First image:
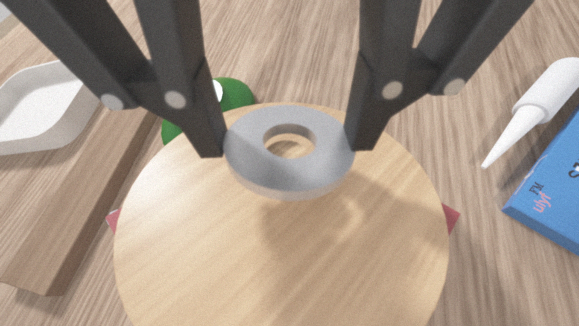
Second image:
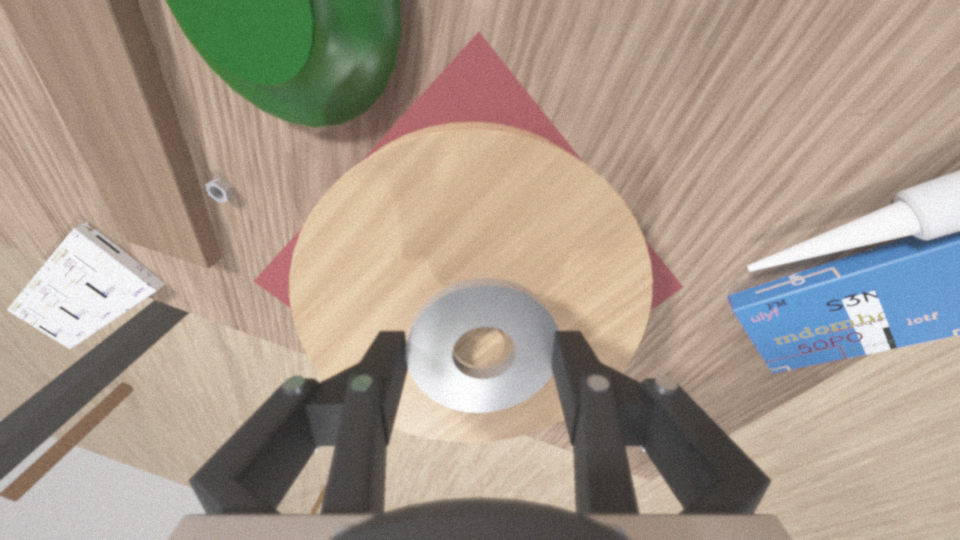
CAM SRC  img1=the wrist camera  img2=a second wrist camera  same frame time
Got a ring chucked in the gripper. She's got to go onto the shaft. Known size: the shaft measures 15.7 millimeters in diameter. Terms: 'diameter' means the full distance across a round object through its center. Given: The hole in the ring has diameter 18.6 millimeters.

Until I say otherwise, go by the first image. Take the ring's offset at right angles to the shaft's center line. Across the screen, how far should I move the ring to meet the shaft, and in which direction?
1.3 mm to the left
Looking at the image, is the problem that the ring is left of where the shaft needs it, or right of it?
It's right of it.
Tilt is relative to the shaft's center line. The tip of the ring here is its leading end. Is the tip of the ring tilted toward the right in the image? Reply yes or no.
no
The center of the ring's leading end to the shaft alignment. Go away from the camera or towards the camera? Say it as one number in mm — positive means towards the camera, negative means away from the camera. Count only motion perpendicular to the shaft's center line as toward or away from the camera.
1.2
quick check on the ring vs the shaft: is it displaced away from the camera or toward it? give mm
away from the camera, 1.2 mm
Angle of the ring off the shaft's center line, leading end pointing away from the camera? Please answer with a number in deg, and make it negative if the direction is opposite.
-1
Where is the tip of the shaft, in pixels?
(285, 154)
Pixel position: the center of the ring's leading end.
(289, 149)
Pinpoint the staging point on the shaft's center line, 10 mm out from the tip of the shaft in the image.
(285, 132)
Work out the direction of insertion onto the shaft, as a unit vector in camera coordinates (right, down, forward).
[0.00, 0.68, 0.73]
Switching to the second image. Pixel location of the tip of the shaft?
(478, 345)
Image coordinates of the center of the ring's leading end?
(483, 344)
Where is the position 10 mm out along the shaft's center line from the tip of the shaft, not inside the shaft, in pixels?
(479, 367)
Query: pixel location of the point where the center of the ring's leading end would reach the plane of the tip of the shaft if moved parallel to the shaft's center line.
(482, 341)
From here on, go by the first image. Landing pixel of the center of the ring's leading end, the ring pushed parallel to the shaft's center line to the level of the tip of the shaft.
(289, 152)
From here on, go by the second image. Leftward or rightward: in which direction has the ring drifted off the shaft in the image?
Rightward
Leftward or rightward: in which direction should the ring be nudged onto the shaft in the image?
Leftward
